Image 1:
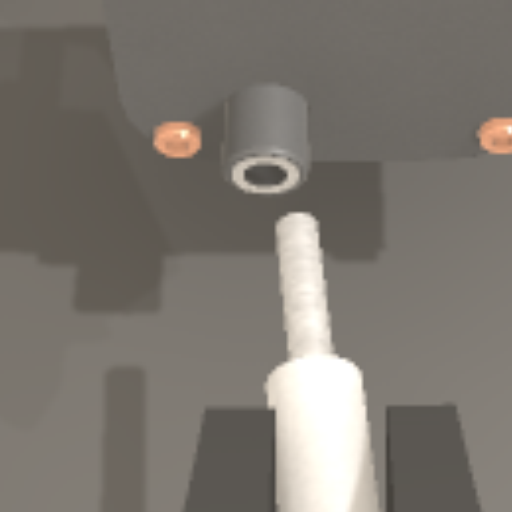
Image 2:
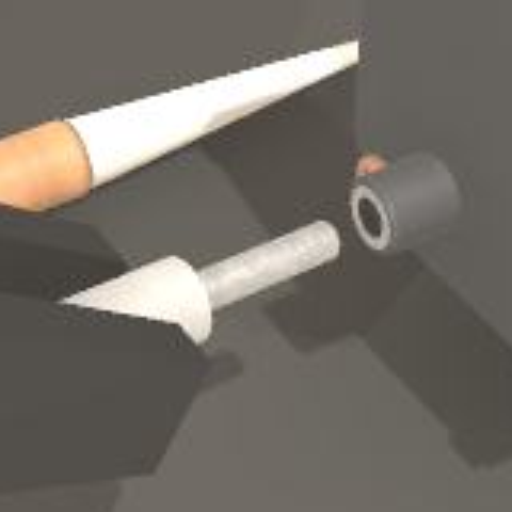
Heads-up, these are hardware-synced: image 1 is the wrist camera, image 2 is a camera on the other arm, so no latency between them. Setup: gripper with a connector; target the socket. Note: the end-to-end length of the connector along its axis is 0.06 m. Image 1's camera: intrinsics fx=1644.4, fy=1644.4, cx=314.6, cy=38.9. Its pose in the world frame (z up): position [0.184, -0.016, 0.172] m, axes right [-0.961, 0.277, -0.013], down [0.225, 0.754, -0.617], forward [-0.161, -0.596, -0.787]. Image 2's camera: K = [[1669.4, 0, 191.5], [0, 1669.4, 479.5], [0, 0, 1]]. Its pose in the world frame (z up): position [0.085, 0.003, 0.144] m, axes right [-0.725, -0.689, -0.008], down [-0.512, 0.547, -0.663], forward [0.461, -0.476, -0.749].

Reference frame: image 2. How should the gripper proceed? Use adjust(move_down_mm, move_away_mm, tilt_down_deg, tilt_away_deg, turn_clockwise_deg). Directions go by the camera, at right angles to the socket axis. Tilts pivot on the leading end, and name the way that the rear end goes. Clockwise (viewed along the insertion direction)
adjust(-0.4, 4.2, -1, 7, 0)
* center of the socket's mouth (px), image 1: [265, 175]
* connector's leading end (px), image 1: [296, 220]
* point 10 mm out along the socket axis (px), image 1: [264, 260]
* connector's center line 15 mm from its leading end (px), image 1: [310, 352]
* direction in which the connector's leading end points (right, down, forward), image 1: [-0.10, -0.73, 0.68]
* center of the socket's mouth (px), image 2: [370, 217]
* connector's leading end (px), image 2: [331, 237]
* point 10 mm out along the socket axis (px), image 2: [289, 250]
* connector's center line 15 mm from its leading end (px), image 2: [210, 288]
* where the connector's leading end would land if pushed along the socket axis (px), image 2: [390, 213]
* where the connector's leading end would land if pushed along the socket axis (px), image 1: [296, 159]
